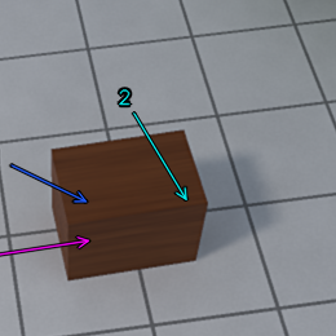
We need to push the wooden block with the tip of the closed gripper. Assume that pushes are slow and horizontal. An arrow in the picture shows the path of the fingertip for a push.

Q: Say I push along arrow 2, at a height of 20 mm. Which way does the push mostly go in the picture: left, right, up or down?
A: down

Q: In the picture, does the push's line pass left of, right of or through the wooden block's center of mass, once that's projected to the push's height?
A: Right of it

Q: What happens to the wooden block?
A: It slides, and turns clockwise by about 55° (seen from above).
